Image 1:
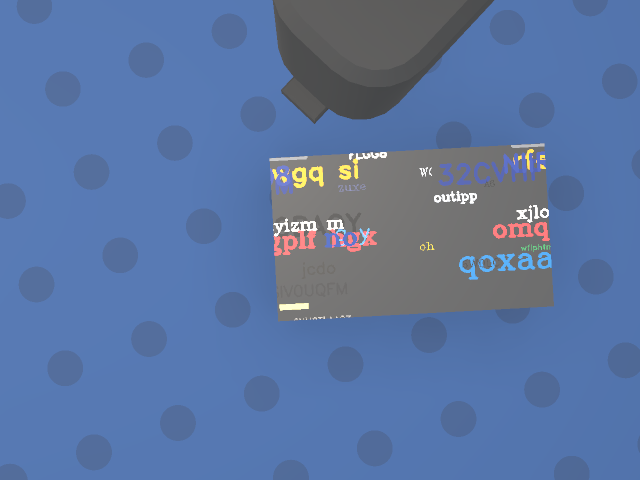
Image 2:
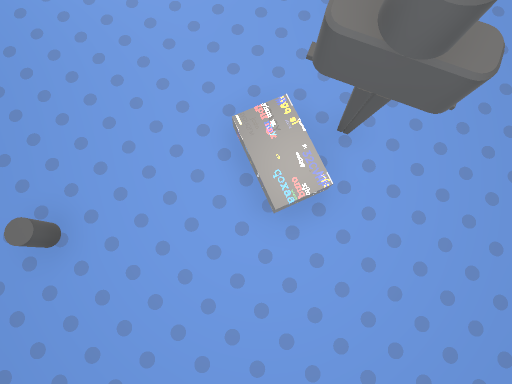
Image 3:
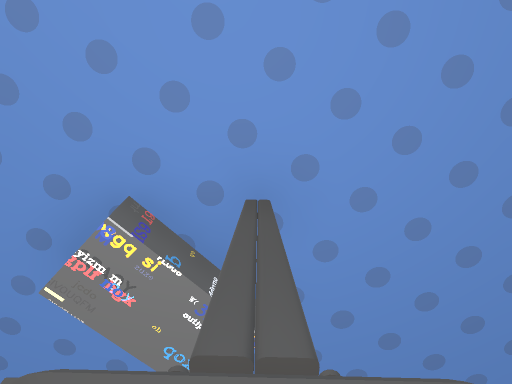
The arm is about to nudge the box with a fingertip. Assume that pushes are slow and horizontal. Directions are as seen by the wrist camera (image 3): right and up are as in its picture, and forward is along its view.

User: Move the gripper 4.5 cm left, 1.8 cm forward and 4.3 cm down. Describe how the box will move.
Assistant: It slides along with almost no turn.

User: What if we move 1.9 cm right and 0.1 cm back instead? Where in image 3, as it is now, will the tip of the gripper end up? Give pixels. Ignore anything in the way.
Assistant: (291, 210)
